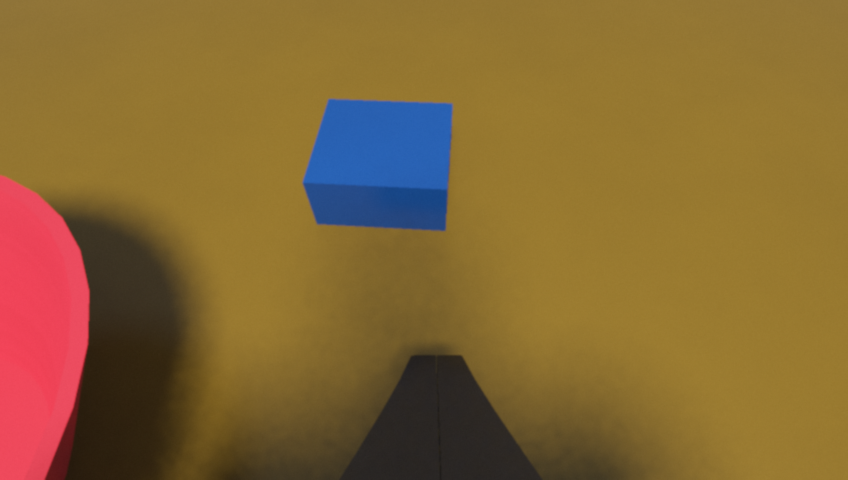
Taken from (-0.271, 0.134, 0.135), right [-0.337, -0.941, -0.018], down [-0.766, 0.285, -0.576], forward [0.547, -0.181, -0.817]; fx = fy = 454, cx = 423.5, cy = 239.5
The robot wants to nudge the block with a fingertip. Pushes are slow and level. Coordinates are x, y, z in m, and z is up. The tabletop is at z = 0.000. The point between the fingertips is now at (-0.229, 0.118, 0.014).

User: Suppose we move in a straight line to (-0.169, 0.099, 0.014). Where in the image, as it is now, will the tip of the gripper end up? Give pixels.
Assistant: (424, 187)

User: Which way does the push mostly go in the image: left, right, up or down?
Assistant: up

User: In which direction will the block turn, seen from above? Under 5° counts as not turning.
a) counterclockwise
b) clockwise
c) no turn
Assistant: a
